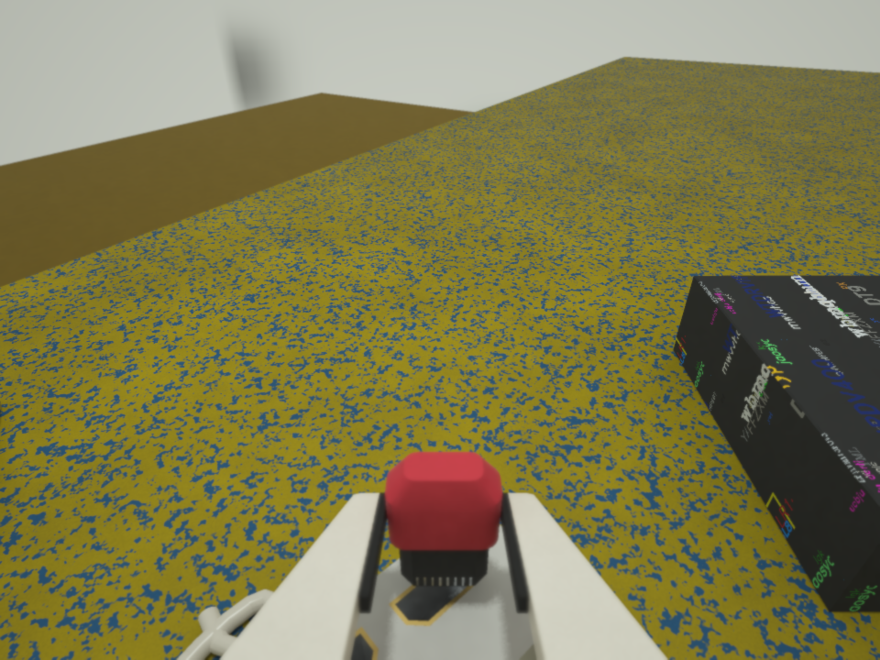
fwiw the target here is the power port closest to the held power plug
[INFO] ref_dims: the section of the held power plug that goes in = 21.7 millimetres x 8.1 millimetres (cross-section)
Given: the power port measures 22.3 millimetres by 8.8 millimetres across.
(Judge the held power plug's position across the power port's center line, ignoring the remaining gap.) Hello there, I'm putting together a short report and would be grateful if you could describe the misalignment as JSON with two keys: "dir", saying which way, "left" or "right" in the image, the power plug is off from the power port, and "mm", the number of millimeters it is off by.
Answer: {"dir": "right", "mm": 1}
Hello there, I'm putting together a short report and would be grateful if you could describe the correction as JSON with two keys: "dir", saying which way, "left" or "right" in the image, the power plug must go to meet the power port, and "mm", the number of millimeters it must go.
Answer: {"dir": "left", "mm": 1}
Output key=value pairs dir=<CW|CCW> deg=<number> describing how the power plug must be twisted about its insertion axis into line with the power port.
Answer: dir=CCW deg=42
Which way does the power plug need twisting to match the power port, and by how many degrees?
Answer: Counterclockwise, 42°
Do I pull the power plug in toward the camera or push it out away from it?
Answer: Pull it in toward the camera, 1 mm.
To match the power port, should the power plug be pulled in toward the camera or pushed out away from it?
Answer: Pulled in
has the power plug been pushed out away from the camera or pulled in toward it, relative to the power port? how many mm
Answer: pushed out away from the camera, 1 mm
